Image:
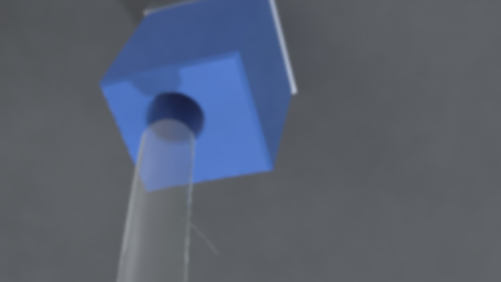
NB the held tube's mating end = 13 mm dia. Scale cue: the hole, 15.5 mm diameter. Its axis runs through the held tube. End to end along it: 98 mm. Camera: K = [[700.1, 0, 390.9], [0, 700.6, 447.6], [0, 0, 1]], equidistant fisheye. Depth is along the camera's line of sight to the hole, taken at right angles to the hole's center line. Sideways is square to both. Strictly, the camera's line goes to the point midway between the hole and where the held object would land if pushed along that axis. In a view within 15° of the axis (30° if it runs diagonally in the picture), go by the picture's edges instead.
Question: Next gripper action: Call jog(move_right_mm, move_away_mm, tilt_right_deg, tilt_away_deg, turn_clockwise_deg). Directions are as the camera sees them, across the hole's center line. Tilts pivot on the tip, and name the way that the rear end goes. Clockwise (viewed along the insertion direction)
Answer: jog(-1.0, 2.0, -8, 7, 0)
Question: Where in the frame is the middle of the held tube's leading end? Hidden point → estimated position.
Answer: [168, 141]
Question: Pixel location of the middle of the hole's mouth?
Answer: [174, 118]
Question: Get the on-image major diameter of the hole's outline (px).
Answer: 59 px
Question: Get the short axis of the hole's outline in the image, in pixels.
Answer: 49 px
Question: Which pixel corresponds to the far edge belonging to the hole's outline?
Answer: [164, 140]
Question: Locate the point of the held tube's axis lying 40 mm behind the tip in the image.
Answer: [155, 242]
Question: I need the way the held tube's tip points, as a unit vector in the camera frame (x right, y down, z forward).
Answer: [-0.17, -0.82, 0.55]
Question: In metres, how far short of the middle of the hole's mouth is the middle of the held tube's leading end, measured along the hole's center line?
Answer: 0.013 m
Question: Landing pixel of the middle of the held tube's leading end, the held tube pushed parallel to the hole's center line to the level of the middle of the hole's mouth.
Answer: [180, 114]
